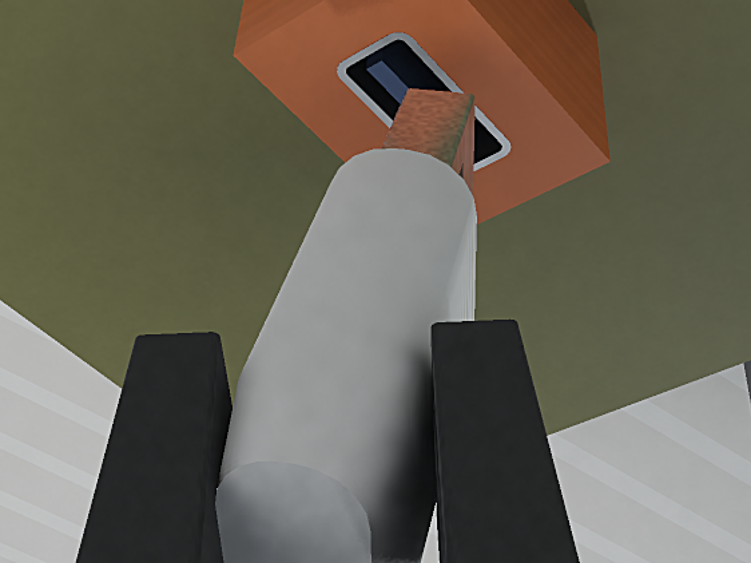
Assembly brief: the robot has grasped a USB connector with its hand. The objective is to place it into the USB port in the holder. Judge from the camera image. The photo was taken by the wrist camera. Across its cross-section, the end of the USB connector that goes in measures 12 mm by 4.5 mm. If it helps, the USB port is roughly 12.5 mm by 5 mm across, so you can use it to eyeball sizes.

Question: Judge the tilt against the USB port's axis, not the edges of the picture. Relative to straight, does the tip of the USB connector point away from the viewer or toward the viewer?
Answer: away
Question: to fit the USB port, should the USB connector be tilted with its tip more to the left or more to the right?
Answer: left
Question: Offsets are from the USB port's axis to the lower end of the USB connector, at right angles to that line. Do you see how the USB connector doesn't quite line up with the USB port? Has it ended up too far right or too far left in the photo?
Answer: It's ended up too far right.
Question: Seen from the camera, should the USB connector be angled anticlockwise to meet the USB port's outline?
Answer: Yes
